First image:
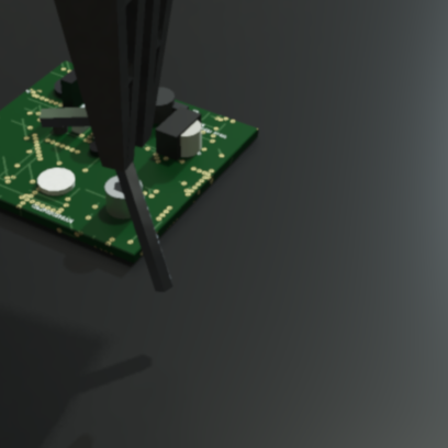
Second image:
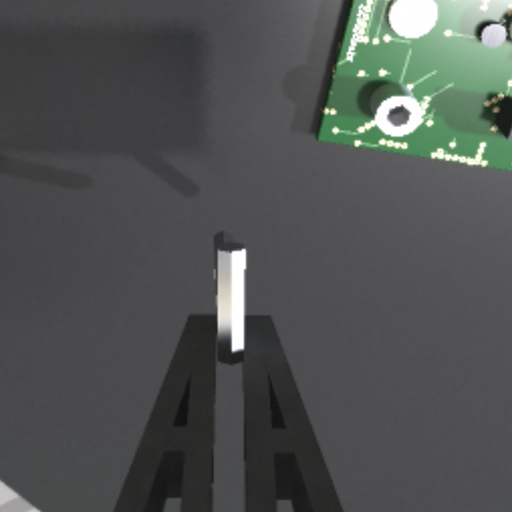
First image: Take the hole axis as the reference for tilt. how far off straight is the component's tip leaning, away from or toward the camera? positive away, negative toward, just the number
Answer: -9°
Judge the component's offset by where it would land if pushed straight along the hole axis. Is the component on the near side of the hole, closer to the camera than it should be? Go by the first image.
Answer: Yes
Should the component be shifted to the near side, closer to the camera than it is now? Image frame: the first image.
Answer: No
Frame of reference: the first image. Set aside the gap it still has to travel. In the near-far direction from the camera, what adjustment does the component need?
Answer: Move it farther from the camera.
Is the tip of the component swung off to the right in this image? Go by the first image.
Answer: Yes.
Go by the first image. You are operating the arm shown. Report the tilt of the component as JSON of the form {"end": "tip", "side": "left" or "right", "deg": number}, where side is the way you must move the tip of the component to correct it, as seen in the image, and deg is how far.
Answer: {"end": "tip", "side": "left", "deg": 14}
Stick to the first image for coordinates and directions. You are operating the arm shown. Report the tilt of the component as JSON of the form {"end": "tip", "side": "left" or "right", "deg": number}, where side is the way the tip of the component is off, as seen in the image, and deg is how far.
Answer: {"end": "tip", "side": "right", "deg": 14}
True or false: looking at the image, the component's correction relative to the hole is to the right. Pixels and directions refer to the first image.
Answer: False
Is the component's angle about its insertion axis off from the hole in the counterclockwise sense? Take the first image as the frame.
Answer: Yes.
